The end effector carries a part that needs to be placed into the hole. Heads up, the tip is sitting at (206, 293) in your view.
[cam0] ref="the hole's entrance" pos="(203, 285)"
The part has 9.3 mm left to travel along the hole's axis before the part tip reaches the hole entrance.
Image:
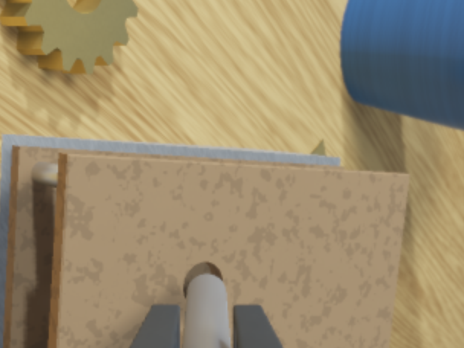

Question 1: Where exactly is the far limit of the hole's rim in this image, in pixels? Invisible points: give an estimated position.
(221, 291)
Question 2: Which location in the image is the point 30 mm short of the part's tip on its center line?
(206, 335)
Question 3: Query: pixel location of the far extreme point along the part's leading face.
(223, 302)
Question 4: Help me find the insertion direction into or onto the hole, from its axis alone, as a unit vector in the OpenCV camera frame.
[-0.55, -0.18, 0.82]
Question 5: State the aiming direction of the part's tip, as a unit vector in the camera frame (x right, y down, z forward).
[0.01, -0.23, 0.97]
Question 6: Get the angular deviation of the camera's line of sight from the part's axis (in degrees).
14°
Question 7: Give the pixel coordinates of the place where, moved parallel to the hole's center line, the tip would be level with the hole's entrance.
(182, 284)
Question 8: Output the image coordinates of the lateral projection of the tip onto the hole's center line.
(227, 293)
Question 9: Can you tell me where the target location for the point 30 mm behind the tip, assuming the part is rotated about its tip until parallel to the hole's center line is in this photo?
(298, 325)
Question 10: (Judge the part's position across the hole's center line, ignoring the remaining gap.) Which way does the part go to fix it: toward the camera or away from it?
Away from the camera, 5.2 mm.
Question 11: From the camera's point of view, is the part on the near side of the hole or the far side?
The near side.
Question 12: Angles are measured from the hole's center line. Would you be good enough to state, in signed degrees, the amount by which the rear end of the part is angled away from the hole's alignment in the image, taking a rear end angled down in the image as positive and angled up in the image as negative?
+13°
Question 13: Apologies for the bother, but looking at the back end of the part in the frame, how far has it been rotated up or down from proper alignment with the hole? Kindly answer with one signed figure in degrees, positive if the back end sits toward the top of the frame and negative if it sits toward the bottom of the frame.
-13°
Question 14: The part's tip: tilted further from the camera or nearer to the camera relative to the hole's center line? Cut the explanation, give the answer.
Further
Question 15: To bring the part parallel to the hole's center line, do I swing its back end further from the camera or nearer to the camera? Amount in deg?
Further, 31°
